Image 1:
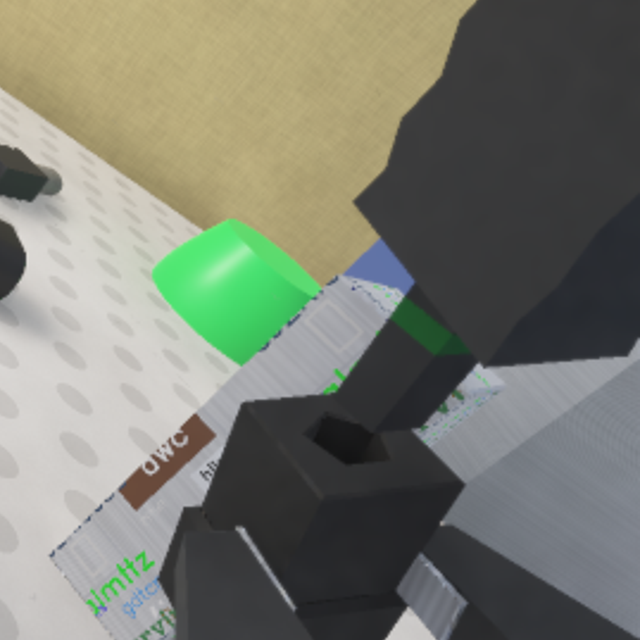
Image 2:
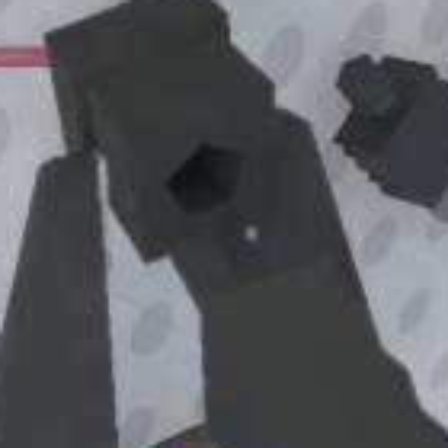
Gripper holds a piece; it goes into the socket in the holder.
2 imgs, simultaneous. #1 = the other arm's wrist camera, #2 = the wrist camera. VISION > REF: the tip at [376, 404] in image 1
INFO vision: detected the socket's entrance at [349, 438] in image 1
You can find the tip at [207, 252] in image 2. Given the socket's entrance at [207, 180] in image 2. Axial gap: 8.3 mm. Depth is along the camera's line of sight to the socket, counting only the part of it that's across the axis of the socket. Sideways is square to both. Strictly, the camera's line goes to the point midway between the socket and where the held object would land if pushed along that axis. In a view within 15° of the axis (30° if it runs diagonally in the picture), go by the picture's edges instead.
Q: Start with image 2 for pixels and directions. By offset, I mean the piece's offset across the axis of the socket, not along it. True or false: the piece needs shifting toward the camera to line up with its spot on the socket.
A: True

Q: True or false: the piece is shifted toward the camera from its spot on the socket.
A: False

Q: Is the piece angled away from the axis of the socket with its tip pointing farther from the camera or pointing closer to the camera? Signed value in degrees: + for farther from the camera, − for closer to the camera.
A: -10

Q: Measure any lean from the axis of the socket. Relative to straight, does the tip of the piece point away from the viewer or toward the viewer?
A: toward

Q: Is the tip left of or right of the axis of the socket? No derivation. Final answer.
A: left

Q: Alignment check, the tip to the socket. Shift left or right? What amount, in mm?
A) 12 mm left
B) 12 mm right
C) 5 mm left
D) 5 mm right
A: D
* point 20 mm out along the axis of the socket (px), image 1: [430, 280]
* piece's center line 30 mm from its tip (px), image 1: [590, 135]
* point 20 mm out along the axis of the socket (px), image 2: [270, 260]
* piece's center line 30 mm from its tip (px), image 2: [313, 437]
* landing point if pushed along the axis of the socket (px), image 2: [184, 220]
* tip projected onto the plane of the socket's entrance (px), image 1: [344, 465]
